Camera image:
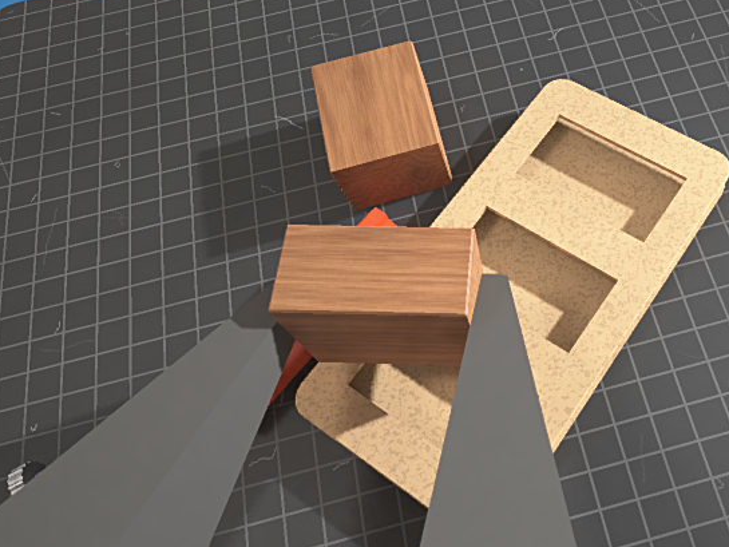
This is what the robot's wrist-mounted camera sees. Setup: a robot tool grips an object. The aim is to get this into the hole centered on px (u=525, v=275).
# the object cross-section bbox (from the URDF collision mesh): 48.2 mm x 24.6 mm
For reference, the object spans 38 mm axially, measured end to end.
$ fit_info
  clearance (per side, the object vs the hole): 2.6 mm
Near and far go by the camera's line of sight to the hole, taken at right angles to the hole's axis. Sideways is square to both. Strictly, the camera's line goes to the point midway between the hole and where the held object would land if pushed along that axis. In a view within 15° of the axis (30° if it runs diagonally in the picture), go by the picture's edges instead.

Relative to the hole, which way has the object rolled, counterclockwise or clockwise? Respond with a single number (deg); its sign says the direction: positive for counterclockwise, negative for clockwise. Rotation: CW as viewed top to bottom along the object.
32
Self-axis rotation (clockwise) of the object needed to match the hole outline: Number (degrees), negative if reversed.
32
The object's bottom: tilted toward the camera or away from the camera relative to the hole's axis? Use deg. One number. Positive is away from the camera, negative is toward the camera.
0
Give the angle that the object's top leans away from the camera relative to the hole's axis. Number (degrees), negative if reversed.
0
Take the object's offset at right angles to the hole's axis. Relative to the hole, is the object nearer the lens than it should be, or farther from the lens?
Nearer
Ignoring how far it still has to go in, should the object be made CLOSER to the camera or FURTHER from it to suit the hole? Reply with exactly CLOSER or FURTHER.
FURTHER
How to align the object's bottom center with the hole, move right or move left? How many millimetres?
40.9 mm right
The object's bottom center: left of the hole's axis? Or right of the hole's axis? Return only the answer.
Left
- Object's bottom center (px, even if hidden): (405, 326)
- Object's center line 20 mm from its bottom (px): (390, 298)
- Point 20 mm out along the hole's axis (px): (519, 246)
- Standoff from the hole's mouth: 10.3 mm
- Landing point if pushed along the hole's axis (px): (414, 337)
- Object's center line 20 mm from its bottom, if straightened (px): (386, 300)
